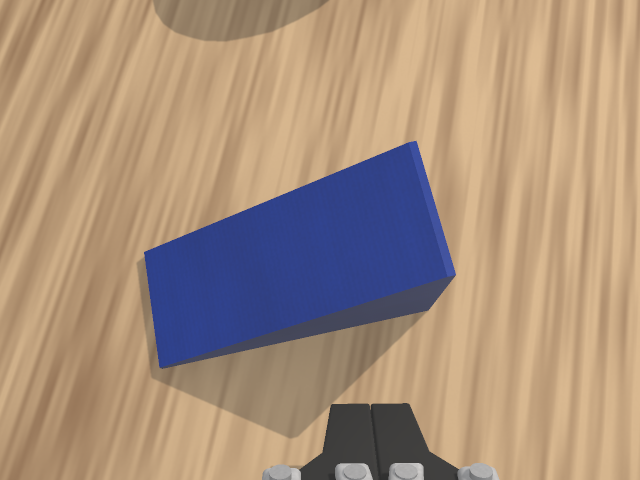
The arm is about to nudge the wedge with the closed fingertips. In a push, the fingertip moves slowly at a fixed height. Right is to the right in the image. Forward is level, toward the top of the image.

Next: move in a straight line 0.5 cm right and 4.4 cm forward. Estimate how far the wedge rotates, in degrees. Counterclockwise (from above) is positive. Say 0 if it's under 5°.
25
